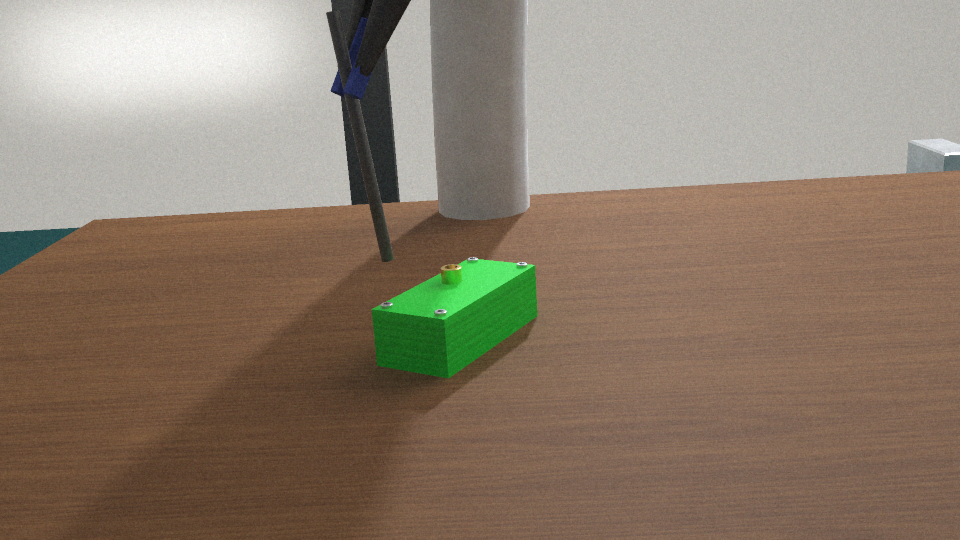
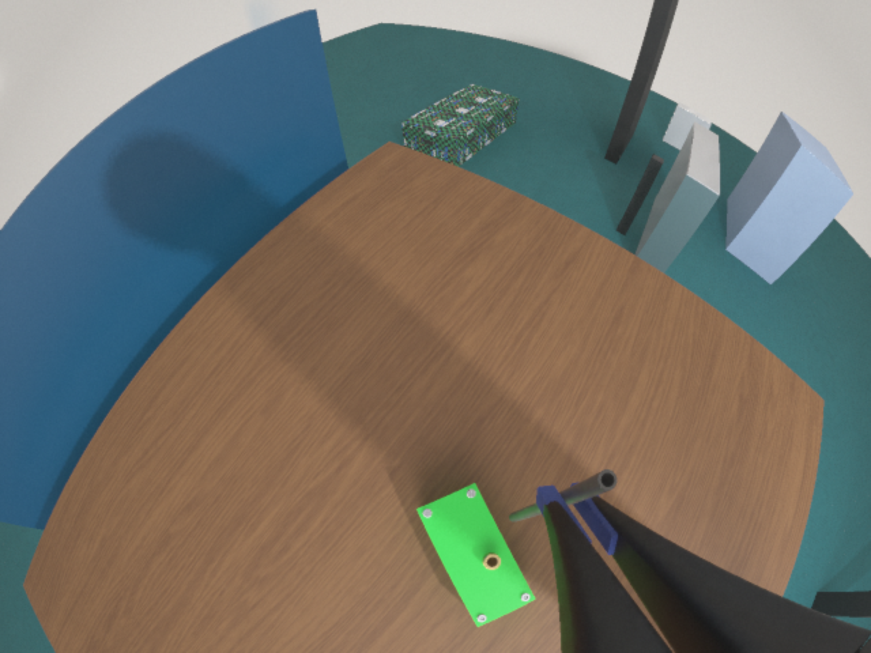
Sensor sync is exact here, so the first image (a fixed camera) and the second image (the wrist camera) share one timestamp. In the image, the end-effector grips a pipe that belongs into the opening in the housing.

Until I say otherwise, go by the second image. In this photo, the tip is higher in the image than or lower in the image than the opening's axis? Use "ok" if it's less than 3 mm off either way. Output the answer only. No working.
higher
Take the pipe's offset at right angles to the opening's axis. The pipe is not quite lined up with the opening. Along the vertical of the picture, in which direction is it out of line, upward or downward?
Upward
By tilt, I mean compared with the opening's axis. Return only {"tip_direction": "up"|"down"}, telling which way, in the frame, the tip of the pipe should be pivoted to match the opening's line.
{"tip_direction": "up"}
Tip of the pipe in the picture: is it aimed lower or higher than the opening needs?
lower
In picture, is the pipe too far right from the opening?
Yes
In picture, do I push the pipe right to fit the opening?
No
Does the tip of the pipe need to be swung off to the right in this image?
Yes.
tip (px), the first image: (387, 259)
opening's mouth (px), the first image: (450, 266)
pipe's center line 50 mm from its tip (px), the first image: (367, 168)
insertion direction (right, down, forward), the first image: [0.06, 0.96, 0.29]
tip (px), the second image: (514, 517)
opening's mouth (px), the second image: (492, 562)
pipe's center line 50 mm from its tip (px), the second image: (535, 509)
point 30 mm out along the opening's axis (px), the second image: (499, 571)
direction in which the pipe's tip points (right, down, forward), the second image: [-0.03, 0.59, 0.81]
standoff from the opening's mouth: 0.8 cm
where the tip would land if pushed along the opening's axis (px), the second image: (511, 516)
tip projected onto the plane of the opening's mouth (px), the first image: (389, 274)
